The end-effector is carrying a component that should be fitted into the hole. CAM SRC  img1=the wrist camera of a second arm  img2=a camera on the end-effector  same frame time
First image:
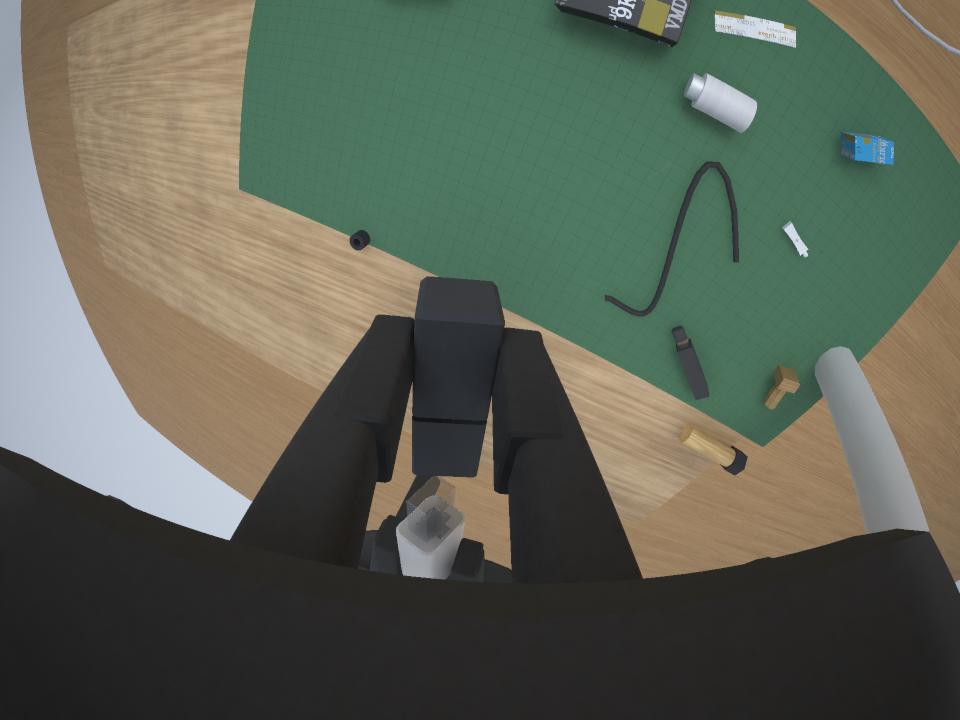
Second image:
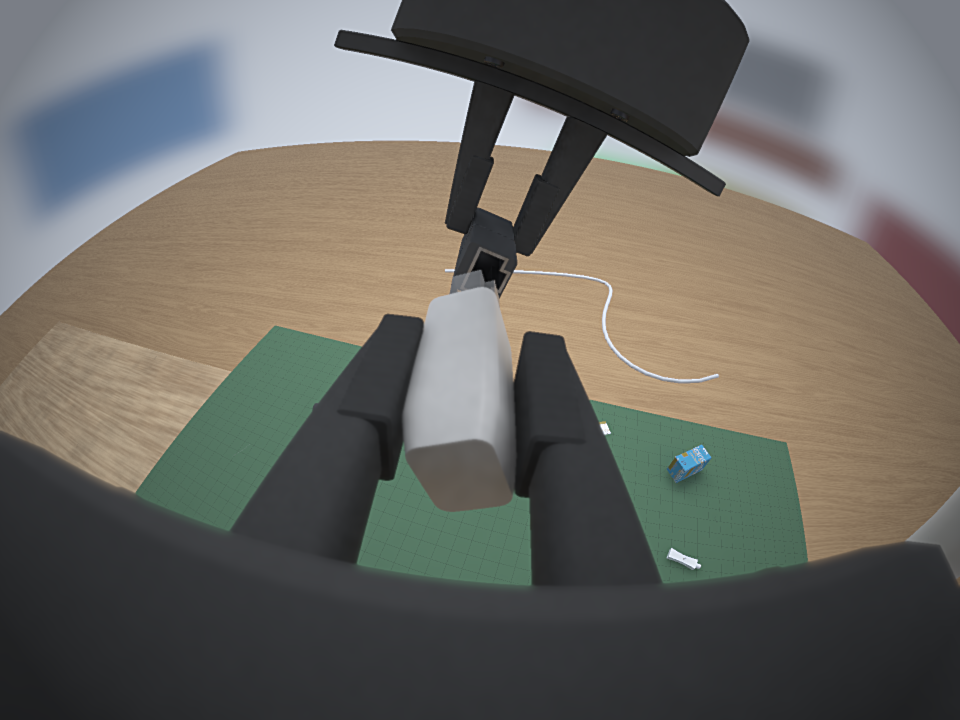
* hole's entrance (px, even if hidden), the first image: (444,450)
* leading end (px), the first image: (431,493)
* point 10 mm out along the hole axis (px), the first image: (442,477)
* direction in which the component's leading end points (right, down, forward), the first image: [0.10, -0.80, -0.59]
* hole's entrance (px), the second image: (483,274)
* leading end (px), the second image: (473,294)
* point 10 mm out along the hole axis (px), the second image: (482,290)
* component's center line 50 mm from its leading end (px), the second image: (462,472)
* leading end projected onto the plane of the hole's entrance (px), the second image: (476,268)
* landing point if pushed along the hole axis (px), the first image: (433,452)
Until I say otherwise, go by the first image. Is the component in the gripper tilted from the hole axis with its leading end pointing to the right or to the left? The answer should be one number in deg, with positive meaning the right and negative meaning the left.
-1
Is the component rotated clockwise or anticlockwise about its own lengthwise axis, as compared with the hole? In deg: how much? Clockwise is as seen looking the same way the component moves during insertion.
anticlockwise, 39°
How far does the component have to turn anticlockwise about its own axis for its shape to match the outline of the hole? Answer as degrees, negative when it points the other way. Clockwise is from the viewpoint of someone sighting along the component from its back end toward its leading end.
-39
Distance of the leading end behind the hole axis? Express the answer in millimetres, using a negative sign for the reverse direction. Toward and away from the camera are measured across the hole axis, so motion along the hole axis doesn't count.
-1
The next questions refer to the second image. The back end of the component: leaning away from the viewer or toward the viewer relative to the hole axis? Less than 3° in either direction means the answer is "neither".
neither
